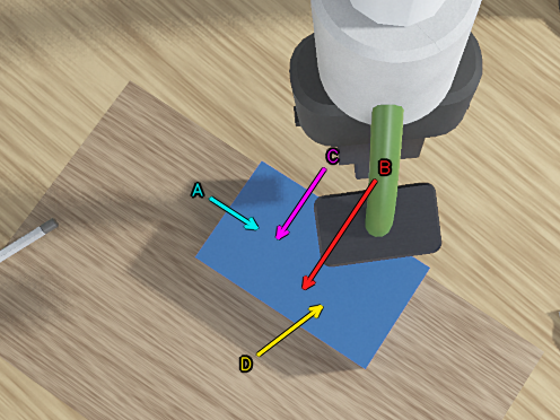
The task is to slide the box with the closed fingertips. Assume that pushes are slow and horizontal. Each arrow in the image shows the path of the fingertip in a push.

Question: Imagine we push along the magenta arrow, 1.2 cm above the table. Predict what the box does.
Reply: It slides, and turns counterclockwise by about 30° (seen from above).
